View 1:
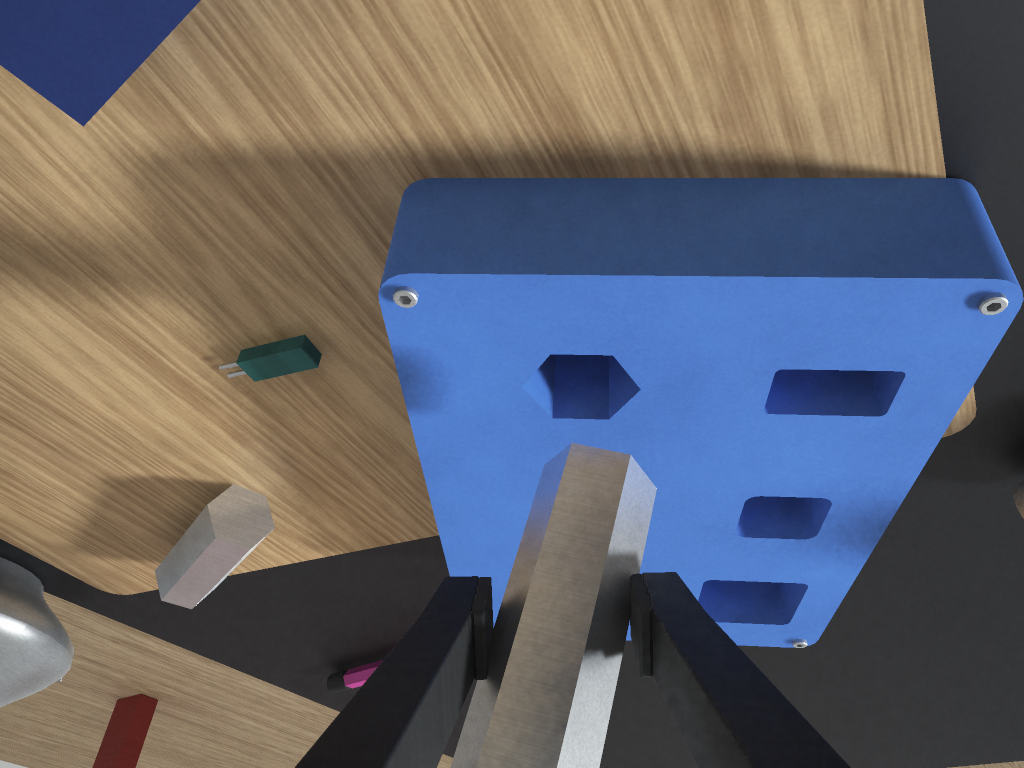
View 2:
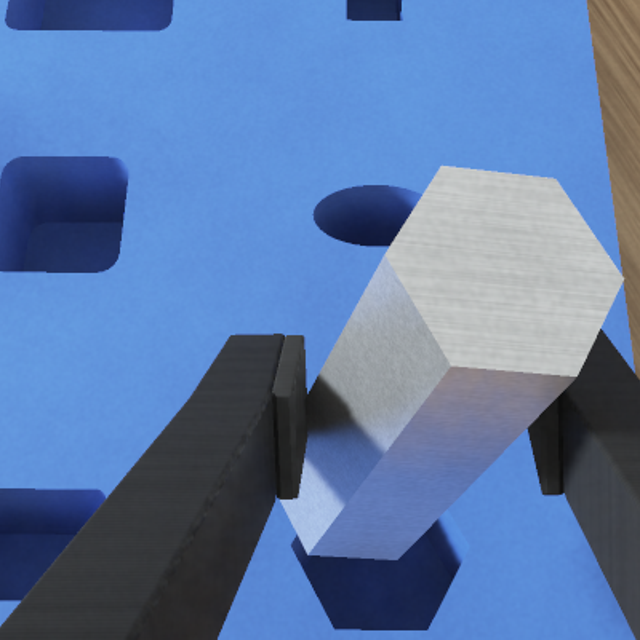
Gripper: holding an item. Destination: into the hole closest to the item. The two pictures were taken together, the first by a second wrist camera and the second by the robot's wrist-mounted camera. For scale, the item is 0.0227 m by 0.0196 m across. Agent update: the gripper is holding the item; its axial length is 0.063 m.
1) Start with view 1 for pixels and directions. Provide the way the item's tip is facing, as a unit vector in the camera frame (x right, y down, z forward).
[0.27, -0.76, 0.59]

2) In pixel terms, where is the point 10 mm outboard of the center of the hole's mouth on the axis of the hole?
(580, 427)

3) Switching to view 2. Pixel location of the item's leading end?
(352, 477)

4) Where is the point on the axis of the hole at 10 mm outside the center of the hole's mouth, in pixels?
(382, 526)

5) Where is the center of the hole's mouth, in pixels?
(380, 546)

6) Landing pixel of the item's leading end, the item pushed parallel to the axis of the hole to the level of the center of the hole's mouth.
(350, 519)

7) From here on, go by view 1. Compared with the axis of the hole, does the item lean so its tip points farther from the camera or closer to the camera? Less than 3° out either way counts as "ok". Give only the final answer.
ok

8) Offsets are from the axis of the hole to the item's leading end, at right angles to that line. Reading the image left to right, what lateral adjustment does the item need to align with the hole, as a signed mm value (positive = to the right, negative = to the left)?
-4 mm

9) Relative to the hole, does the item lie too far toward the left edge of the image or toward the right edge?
It lies too far toward the right edge.

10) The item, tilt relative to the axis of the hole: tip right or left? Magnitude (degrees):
right, 12°

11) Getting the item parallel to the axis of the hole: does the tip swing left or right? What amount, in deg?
left, 12°

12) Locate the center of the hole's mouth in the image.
(581, 388)

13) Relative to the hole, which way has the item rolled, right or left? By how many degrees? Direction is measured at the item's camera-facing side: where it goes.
0°

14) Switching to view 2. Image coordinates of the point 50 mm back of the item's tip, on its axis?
(466, 322)

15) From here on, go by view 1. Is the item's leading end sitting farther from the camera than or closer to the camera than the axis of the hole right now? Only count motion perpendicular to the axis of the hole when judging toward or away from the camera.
farther

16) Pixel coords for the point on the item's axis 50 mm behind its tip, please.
(533, 733)

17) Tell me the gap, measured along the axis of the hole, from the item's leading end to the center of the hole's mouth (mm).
19 mm

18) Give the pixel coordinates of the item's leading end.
(599, 476)

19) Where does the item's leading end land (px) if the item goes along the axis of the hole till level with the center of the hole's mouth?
(600, 399)

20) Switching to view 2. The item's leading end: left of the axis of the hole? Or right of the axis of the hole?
left

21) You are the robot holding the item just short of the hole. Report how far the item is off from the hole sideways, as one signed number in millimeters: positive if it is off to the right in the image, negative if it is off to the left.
-4 mm

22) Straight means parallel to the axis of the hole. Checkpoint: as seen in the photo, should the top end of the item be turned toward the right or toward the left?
left
